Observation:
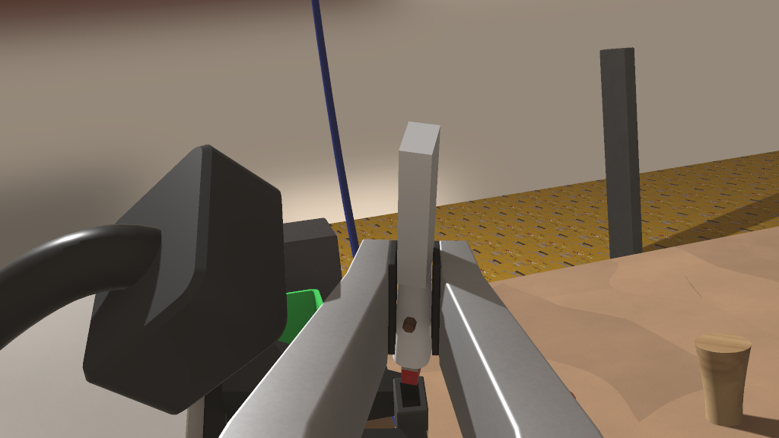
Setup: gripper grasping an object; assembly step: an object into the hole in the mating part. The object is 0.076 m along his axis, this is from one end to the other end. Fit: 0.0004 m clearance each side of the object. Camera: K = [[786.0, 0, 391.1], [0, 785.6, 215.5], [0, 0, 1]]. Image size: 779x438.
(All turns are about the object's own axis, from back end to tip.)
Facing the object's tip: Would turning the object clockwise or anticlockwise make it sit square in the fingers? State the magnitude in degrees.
Clockwise, 10 degrees

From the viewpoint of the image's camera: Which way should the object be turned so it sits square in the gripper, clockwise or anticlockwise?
Anticlockwise

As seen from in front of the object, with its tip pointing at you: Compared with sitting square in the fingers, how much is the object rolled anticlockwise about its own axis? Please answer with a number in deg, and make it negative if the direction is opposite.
10

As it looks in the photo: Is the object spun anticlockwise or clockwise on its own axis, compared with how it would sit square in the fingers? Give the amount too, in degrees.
Clockwise, 10 degrees
